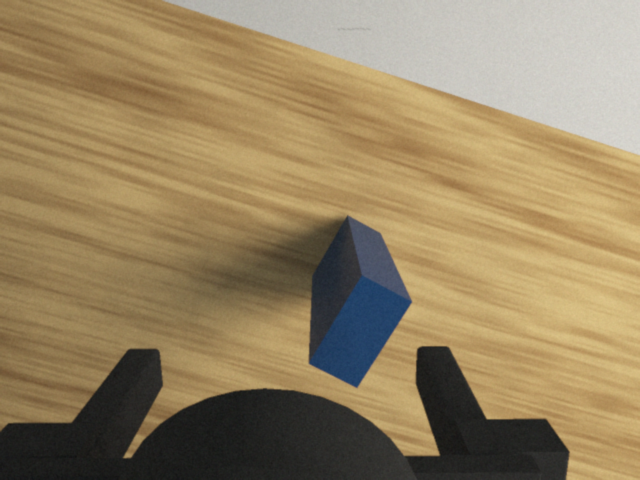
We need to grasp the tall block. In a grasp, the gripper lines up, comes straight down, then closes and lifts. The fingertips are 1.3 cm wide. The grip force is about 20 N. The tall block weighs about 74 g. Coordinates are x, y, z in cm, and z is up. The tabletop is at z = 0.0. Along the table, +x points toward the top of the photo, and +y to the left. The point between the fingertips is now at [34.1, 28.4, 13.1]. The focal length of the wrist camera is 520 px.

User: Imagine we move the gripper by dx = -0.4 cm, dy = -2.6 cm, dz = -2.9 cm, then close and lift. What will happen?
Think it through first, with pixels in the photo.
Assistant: Open fingertips: [261, 336] and [473, 334]
Their height above the table: 10.2 cm
Way in: clear.
Between the pads: nothing. They close 0.2 cm short of it.
Answer: The fingers miss it, and close on air.

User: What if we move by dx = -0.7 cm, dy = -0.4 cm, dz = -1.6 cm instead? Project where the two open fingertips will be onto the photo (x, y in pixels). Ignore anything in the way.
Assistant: [190, 361] and [417, 359]
